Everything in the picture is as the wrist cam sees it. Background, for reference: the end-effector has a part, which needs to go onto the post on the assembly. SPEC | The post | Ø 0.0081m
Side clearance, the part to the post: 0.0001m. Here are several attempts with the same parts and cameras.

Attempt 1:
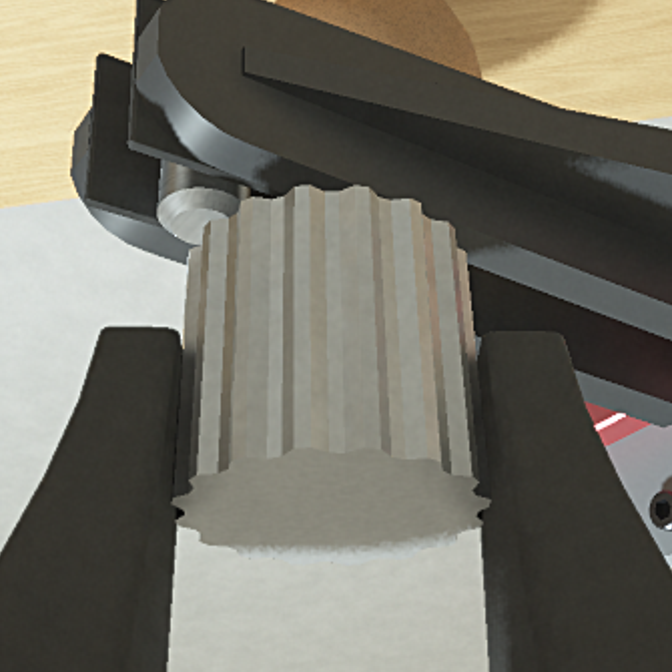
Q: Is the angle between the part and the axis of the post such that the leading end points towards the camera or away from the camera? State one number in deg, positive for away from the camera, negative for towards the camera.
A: 0
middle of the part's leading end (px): x=326, y=269
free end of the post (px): x=202, y=227
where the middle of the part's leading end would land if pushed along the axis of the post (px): x=325, y=225
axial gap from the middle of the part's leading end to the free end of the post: 4.6 mm

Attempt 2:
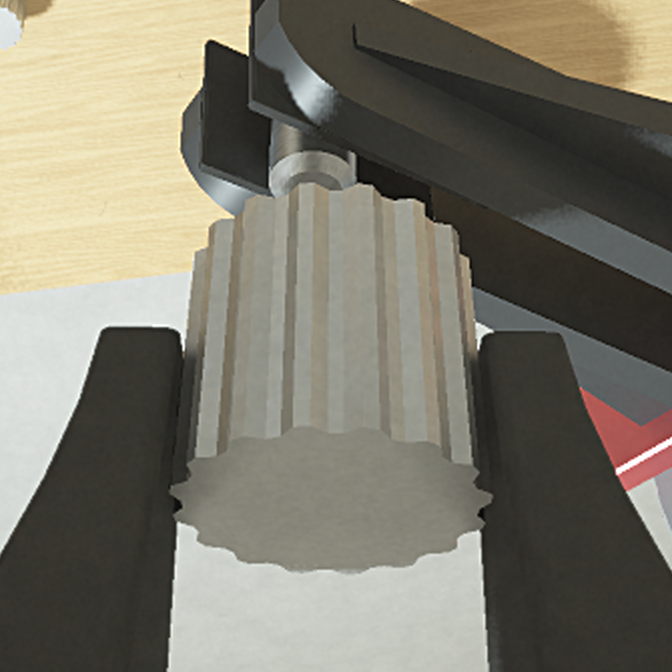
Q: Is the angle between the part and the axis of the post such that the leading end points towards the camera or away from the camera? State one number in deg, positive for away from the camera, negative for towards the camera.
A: 0
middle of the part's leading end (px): x=330, y=276
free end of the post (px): x=312, y=192
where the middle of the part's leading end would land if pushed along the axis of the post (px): x=330, y=193
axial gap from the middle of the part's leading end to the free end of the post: 9.7 mm

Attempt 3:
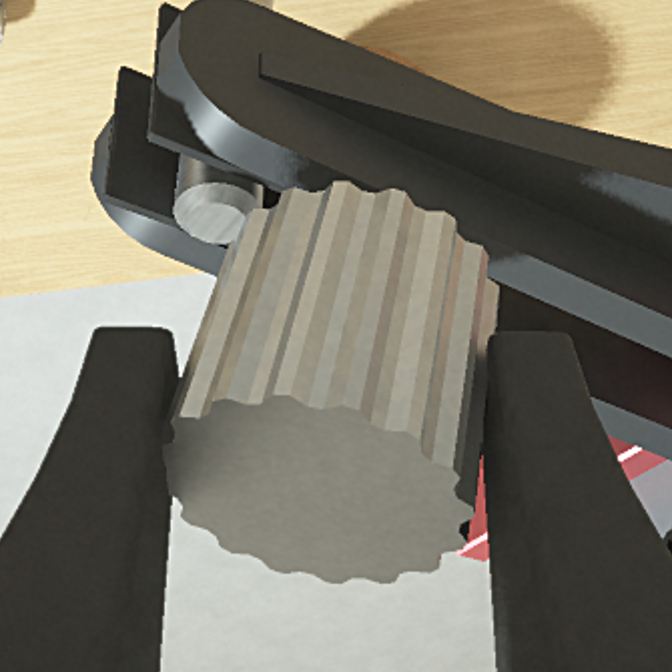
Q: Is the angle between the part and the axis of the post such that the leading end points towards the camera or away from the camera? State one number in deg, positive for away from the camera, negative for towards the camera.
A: 5
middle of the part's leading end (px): x=360, y=286
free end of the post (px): x=217, y=224
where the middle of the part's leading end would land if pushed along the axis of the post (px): x=359, y=227
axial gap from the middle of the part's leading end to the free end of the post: 6.7 mm
